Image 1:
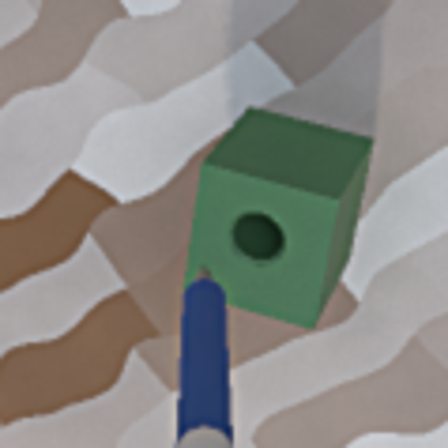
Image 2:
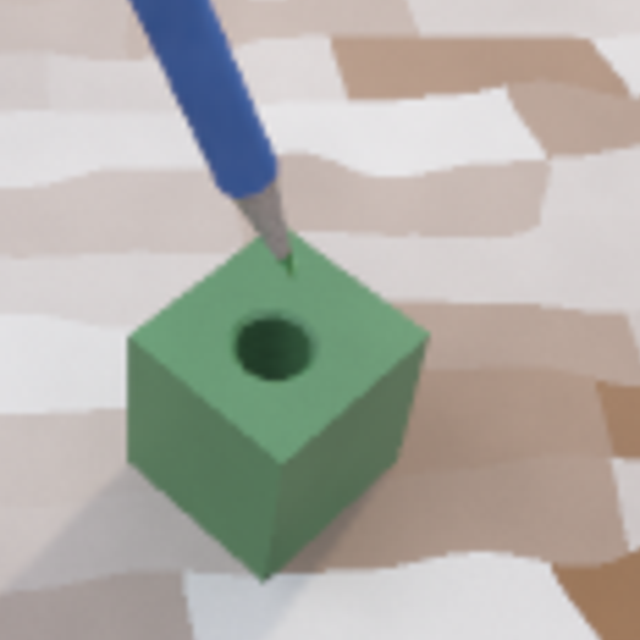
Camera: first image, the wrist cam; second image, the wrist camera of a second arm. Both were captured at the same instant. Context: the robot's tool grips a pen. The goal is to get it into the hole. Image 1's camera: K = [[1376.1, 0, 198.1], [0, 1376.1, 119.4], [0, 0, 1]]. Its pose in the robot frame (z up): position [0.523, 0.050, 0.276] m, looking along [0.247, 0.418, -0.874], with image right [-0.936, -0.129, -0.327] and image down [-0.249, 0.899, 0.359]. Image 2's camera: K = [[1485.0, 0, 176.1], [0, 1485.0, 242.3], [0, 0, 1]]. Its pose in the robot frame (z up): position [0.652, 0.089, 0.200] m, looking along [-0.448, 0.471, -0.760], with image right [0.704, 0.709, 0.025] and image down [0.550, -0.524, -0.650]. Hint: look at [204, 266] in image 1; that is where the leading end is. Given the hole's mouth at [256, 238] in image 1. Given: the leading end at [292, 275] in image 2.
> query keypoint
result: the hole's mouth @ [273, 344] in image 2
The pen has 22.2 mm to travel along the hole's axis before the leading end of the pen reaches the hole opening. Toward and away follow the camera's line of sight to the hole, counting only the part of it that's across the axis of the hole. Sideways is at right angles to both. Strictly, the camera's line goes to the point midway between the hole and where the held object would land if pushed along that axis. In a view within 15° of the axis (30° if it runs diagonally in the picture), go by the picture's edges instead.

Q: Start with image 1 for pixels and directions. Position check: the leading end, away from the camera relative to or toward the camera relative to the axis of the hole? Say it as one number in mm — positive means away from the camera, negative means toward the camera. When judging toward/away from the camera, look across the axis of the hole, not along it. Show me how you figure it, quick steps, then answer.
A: Image 1: leading end at [204, 266], hole at [256, 238]
Image 2: leading end at [292, 275], hole at [273, 344]
Let g be the gap along the axis, d the offset away from image 1's camera, and s the offset to the right in image 1
s ≈ -5.3 mm
In image 1 it looks 10.1 mm out along the axis: 0.52 g + 0.85 d + 0.02 s = 10.1
In image 2 it looks 1.3 mm across the axis (right is positive): 0.86 d - 0.52 s = 1.3
Solving: g = 22.4 mm, d = -1.7 mm
Final answer: -1.7

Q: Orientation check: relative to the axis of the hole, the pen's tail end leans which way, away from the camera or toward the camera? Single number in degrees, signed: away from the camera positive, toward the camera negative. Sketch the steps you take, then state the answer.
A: Leading end at [204, 266]
50 mm back along its center line: [204, 367]
If it were straight, that would be at [103, 408]
The difference has a component of 77.7 px toward the camera
At about 5.0 px/mm, that's 77.7 / 5.0 = 15.5 mm
Its tail end leans asin(15.5 / 50) = 18° that way, so its leading end points away from the camera
Final answer: -18

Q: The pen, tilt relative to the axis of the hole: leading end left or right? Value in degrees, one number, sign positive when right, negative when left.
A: -11
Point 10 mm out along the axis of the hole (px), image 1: [241, 260]
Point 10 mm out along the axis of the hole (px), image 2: [279, 300]
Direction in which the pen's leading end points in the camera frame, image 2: [0.34, 0.65, 0.68]
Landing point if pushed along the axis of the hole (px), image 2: [279, 377]
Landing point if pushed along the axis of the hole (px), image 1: [239, 217]

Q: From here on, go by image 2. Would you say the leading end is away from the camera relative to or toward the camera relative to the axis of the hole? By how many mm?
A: 5.4 mm toward

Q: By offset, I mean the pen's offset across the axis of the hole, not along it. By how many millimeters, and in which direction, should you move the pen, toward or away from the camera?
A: 5.4 mm away from the camera
